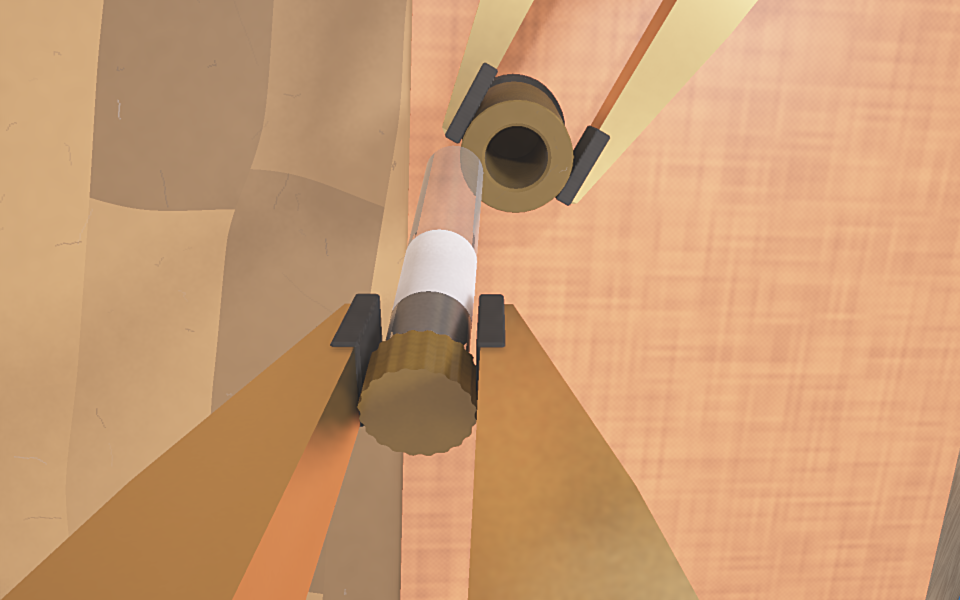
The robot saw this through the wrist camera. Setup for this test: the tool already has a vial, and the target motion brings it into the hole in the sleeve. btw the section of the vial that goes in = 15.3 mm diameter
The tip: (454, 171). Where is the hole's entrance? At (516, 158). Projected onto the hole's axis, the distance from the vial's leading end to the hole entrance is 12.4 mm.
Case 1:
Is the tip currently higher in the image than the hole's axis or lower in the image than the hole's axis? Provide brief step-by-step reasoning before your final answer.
Tip at (454, 171), hole at (516, 158)
Gap along the axis ≈ 12.4 mm
Pushed straight in, it lands at (457, 161)
Its miss has a component of 2.8 px down in the image
Scale that way ≈ 3.54 px/mm
Offset = 2.8 / 3.54 = 0.8 mm
So: Lower
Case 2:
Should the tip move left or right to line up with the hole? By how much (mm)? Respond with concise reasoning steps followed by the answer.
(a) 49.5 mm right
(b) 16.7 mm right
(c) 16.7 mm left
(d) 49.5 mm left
Tip at (454, 171), hole at (516, 158)
Gap along the axis ≈ 12.4 mm
Pushed straight in, it lands at (457, 161)
Its miss has a component of 59.4 px left
Scale that way ≈ 3.55 px/mm
Offset = 59.4 / 3.55 = 16.7 mm
So: b
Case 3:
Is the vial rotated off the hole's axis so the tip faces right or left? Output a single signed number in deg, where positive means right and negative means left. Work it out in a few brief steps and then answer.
Tip at (454, 171)
50 mm back along its center line: (439, 271)
If it were straight, that would be at (442, 229)
The difference has a component of 4.0 px left
At about 4.86 px/mm, that's 4.0 / 4.86 = 0.8 mm
Its rear end leans asin(0.8 / 50) = 1° that way, so its tip points right
So: 1
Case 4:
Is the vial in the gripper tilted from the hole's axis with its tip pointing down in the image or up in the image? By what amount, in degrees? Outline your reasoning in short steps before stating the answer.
Tip at (454, 171)
50 mm back along its center line: (439, 271)
If it were straight, that would be at (442, 229)
The difference has a component of 43.8 px down in the image
At about 4.6 px/mm, that's 43.8 / 4.6 = 9.5 mm
Its rear end leans asin(9.5 / 50) = 11° that way, so its tip points up in the image
So: Up, 11°
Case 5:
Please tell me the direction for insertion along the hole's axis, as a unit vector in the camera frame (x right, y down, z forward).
[0.02, -0.40, 0.92]
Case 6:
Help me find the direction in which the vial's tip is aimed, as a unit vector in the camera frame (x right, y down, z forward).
[0.04, -0.56, 0.82]
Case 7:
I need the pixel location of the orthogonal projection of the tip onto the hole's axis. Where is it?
(517, 168)
